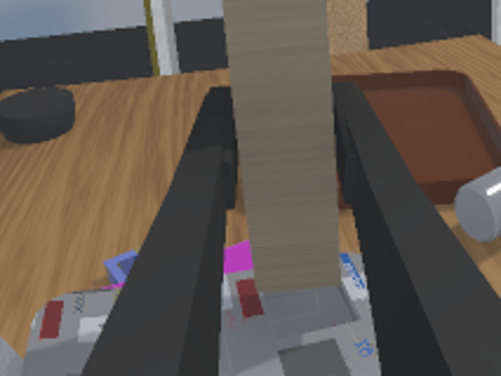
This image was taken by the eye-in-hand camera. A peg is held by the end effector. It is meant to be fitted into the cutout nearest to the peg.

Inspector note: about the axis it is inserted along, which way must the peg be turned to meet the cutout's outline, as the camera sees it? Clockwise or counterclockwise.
counterclockwise

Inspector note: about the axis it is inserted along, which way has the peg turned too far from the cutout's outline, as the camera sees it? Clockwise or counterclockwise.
clockwise

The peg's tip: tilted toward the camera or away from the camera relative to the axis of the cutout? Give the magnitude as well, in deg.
Toward, 3°

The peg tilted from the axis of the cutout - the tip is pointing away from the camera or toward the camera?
Toward

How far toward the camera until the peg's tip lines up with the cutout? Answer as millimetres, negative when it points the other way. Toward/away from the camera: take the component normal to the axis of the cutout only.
0

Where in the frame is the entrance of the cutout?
(309, 302)

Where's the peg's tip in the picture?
(296, 265)

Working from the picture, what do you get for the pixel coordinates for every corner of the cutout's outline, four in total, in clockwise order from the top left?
(261, 285), (336, 269), (361, 319), (277, 338)

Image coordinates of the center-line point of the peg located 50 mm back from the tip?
(283, 111)

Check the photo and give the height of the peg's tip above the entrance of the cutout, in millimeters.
16 mm

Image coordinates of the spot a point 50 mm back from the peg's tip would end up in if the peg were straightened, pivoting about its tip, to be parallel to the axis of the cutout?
(284, 114)

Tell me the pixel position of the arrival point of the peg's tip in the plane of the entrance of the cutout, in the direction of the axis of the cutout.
(299, 303)
